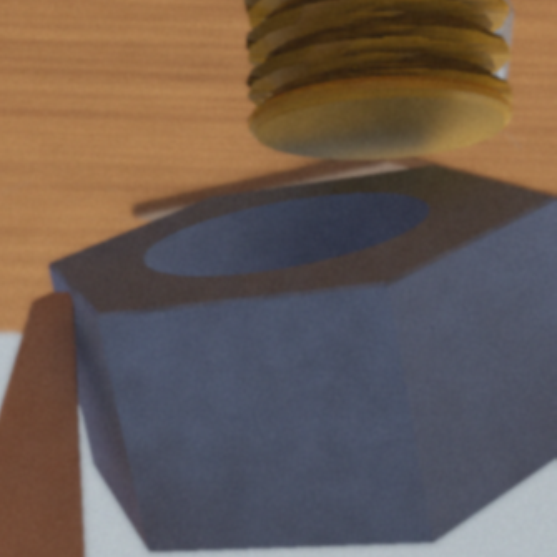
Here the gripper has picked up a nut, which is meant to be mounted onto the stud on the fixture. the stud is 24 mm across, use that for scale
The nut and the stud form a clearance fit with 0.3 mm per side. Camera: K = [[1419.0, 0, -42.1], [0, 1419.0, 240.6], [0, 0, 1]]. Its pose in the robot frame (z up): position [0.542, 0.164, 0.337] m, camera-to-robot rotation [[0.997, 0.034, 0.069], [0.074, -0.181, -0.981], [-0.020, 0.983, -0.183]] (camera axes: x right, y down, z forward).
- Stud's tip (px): [377, 131]
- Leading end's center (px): [282, 231]
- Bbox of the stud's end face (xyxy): [256, 97, 504, 159]
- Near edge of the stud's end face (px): [380, 98]
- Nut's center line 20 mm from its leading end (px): [323, 445]
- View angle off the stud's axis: 75°
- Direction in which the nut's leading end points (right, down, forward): [-0.23, -0.95, -0.19]
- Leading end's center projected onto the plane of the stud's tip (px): [280, 115]
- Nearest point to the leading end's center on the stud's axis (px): [381, 243]

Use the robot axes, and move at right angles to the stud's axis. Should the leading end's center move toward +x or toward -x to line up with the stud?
+x

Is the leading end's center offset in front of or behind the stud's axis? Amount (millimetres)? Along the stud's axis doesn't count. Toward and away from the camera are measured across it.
In front, 7.0 mm

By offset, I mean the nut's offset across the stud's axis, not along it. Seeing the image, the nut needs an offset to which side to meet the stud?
The right

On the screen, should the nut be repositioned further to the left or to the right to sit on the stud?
It should be repositioned further to the right.

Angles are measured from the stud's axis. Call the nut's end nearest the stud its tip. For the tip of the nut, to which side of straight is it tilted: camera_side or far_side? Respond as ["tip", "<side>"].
["tip", "camera_side"]

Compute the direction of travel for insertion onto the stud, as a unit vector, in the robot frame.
[0.00, 0.00, -1.00]

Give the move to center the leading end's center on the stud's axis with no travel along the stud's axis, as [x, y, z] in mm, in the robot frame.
[10.2, -3.9, 0.0]

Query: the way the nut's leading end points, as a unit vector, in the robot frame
[-0.27, 0.34, -0.90]

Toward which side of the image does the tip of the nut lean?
Left
